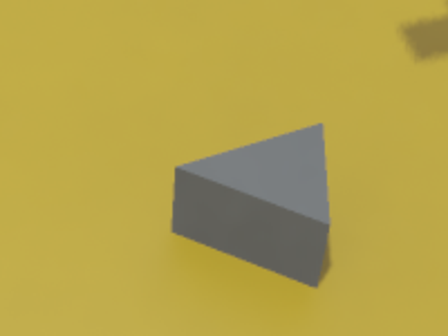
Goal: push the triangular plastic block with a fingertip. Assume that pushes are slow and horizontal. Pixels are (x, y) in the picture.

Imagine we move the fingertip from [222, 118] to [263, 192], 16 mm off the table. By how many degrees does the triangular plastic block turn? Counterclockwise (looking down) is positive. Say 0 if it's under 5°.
0
